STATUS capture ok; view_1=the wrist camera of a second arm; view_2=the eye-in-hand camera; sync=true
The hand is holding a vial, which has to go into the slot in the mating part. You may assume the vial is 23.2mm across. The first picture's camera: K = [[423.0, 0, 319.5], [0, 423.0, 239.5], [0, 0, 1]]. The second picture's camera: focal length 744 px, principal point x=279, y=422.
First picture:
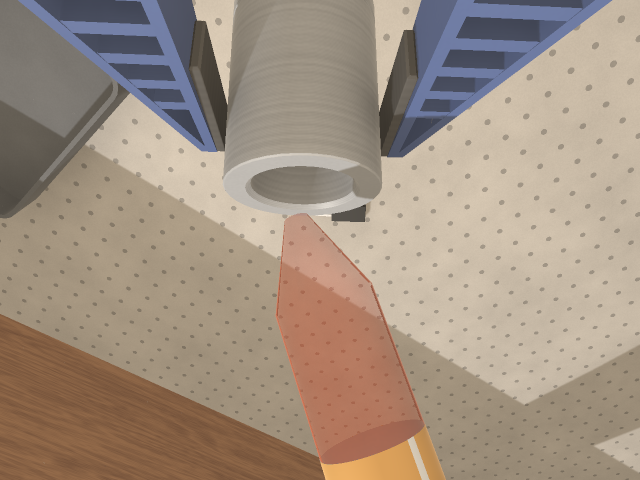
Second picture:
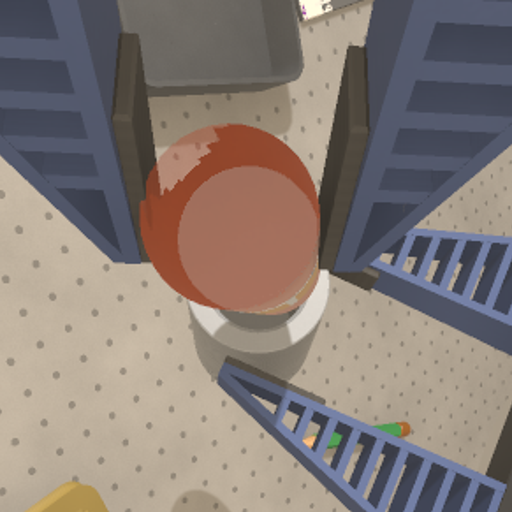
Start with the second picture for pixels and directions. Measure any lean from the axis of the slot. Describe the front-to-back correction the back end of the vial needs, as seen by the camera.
Leaning away from the camera
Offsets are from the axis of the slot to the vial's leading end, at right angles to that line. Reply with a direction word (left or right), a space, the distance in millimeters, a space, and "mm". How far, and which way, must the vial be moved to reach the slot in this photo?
left 4.7 mm
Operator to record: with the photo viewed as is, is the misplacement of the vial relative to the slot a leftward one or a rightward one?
Rightward
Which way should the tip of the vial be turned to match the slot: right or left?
Left
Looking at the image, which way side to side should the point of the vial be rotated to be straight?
Left
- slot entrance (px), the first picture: x=302, y=190
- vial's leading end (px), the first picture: x=296, y=218
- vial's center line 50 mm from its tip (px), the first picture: x=368, y=431
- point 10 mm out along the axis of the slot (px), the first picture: x=302, y=228
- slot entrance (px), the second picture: x=258, y=282
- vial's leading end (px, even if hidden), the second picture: x=276, y=271
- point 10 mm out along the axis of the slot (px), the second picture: x=259, y=268
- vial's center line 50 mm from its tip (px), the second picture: x=262, y=255
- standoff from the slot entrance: 8.9 mm
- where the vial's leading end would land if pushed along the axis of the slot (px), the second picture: x=274, y=283
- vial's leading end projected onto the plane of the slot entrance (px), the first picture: x=296, y=184
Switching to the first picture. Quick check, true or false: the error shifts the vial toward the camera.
True
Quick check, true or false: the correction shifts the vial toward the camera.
False
